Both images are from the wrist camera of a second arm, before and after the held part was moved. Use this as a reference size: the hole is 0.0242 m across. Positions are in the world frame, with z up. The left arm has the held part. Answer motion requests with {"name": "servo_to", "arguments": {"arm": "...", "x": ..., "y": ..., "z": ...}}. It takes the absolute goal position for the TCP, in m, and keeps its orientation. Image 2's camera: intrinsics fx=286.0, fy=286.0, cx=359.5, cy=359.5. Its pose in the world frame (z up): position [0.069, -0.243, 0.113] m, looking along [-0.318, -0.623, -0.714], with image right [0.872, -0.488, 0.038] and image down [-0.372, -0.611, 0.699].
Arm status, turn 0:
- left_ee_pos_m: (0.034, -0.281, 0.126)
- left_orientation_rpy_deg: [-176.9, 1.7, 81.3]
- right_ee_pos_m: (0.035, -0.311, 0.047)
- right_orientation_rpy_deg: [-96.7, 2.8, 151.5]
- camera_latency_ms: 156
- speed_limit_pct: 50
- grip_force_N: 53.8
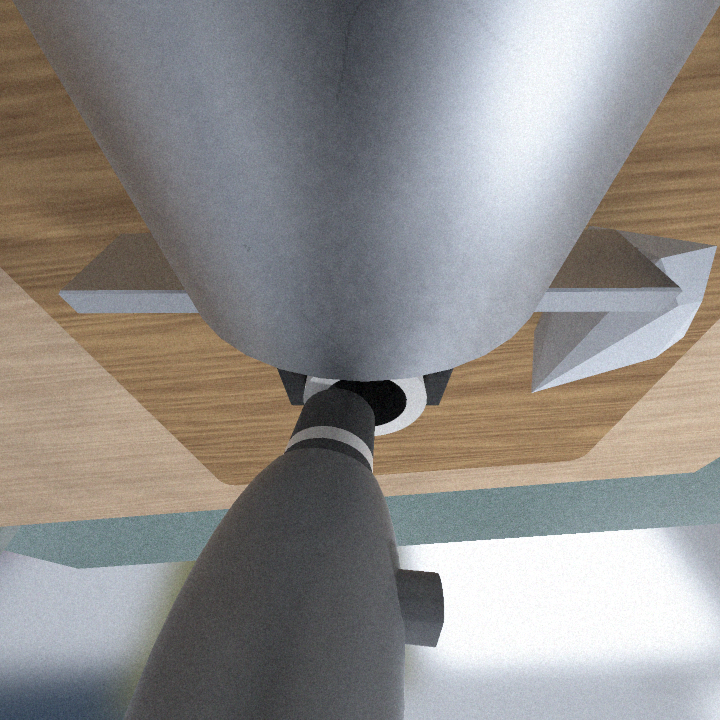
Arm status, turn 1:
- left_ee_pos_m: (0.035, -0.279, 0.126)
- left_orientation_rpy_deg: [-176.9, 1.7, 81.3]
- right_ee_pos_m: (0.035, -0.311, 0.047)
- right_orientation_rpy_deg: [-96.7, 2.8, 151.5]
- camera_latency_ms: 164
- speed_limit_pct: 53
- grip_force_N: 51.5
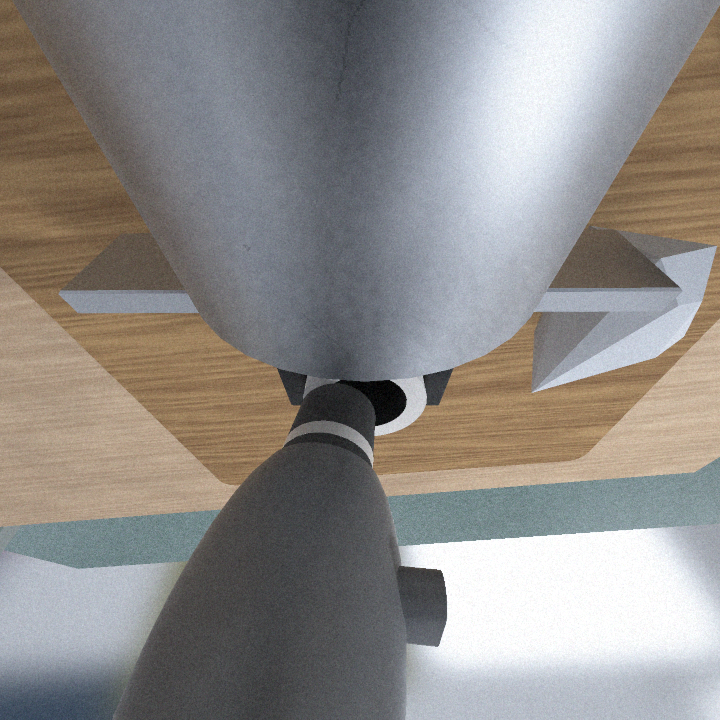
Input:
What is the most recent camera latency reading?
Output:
164 ms
